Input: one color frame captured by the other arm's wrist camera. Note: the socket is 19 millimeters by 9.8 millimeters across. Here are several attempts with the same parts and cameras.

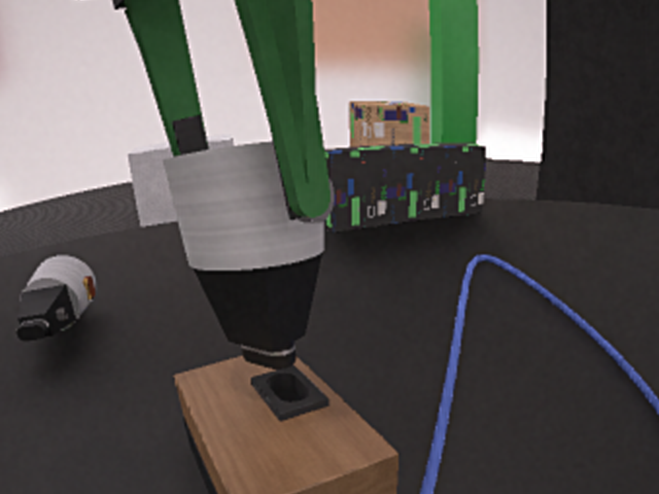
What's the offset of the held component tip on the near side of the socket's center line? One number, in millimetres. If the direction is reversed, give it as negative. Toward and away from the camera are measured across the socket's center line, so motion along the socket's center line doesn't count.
-2.5
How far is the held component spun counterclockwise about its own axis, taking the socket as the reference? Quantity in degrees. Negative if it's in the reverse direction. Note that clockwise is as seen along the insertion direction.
26
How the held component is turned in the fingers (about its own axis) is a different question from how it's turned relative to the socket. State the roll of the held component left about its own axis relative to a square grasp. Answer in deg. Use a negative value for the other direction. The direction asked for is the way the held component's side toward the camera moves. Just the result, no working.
-13
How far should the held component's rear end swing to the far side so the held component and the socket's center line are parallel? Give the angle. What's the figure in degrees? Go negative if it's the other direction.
-3
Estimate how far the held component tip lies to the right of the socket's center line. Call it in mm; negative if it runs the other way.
-4.5
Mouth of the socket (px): (287, 386)

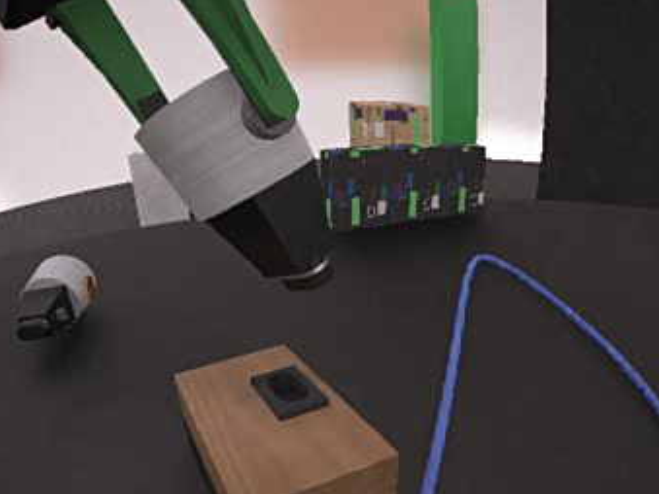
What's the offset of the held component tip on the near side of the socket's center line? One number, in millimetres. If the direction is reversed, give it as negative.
-9.6
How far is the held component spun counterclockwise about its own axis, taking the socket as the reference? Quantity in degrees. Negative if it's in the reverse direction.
17
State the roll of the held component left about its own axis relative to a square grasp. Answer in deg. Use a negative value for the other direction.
0
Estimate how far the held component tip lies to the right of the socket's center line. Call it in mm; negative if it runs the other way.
10.2
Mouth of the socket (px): (287, 386)

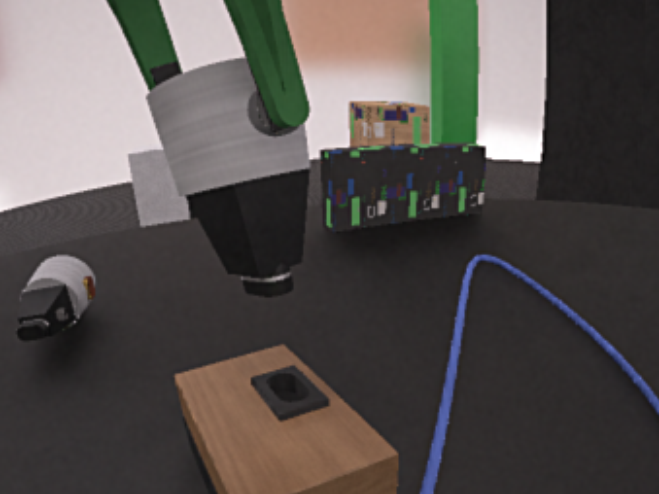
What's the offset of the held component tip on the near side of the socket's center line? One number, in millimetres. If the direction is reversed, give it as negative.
-6.3
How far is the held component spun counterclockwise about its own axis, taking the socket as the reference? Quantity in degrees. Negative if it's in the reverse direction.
14
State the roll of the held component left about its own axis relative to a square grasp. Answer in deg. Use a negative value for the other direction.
1
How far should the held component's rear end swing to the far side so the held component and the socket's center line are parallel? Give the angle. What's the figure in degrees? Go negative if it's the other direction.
-5
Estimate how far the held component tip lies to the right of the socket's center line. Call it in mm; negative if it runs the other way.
-2.0
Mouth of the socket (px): (287, 386)
